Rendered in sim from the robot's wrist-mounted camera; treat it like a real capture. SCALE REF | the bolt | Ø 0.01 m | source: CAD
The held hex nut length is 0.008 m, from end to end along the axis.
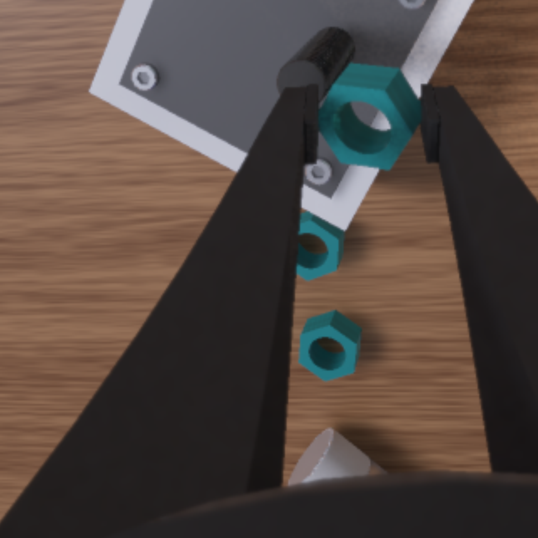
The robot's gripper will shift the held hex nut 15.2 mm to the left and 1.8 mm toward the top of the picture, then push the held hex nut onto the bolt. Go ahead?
Not yet. Tilt the held hex nut's rear end 10° to the right and 12° toward the top of the picture, pivoting on its leading end. Then make that move, and push it straight on.

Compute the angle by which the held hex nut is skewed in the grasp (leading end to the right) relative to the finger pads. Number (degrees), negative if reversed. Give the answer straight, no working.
21
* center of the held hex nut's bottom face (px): [378, 104]
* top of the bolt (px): [301, 85]
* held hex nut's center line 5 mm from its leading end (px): [368, 118]
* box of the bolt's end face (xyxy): [276, 60, 325, 109]
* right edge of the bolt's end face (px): [325, 86]
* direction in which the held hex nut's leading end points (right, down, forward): [0.35, -0.47, 0.81]
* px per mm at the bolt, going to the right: 5.2
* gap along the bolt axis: 3.4 mm
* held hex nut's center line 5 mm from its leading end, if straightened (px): [373, 112]
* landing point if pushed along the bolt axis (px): [381, 98]
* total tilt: 16°
